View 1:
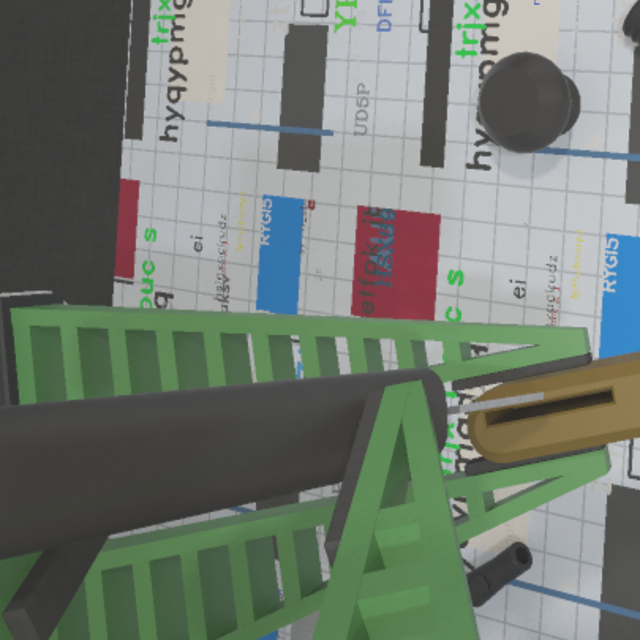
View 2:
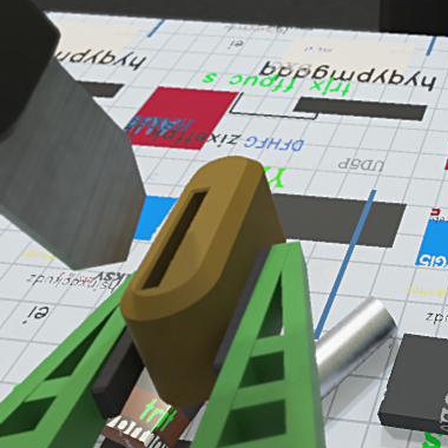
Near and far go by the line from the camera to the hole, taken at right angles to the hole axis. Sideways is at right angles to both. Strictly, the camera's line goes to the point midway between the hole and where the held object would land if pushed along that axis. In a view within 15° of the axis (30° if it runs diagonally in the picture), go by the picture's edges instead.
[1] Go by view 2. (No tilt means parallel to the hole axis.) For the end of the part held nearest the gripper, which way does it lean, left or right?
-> left
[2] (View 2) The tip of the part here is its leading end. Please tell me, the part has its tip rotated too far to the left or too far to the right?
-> Too far to the right.
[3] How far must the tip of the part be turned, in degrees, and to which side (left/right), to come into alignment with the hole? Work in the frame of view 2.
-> 15 degrees, left
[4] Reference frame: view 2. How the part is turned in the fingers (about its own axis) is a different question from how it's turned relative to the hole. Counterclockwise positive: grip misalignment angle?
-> -3°
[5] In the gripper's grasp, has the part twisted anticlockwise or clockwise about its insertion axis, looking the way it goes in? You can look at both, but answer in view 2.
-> Clockwise
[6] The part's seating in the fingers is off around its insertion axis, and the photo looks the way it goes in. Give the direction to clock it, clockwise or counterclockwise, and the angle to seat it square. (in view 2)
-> counterclockwise, 3°
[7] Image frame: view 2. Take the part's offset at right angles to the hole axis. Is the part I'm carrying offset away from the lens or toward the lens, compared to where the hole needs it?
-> It's offset toward the lens.
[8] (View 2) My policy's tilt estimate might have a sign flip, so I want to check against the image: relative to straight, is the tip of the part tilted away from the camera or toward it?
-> The tip is tilted away from the camera.
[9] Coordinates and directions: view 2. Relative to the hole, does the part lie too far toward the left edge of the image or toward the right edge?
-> It lies too far toward the left edge.
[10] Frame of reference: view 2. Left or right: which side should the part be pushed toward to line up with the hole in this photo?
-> right
